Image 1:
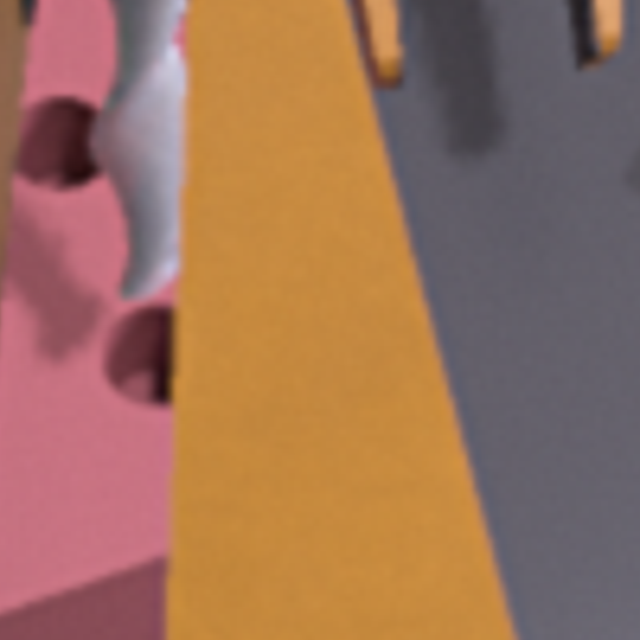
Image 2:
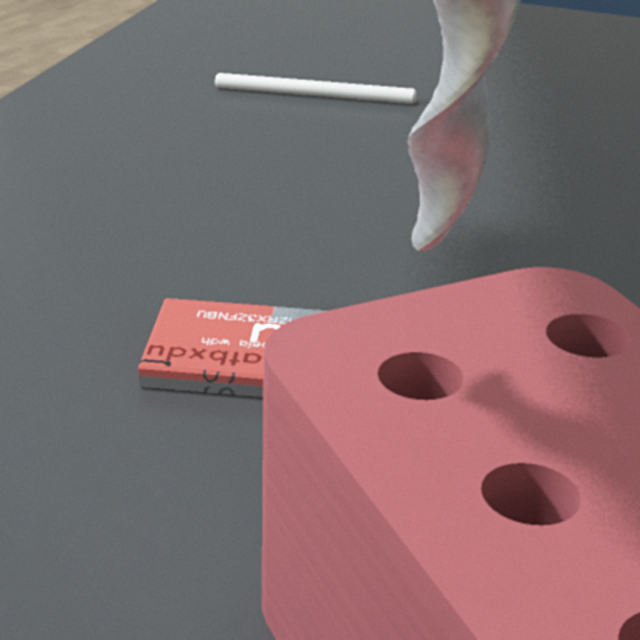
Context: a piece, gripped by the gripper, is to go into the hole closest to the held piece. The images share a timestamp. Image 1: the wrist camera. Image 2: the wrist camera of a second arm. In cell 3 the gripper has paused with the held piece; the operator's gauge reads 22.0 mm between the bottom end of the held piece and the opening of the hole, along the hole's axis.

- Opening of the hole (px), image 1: (159, 355)
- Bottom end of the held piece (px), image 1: (151, 269)
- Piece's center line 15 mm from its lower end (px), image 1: (146, 145)
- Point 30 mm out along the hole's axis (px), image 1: (148, 233)
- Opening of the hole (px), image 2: (420, 375)
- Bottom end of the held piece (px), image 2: (433, 225)
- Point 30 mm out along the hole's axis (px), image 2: (438, 164)
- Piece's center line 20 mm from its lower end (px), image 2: (455, 103)
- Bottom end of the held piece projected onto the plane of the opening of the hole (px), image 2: (420, 375)
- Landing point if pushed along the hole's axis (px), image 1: (159, 355)
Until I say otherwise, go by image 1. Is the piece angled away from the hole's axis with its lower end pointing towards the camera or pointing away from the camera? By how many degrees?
21 deg towards
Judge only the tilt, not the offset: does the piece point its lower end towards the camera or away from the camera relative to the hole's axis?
Towards
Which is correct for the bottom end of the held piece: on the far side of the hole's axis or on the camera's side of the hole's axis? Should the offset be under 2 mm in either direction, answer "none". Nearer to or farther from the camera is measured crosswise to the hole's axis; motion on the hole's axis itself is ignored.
none
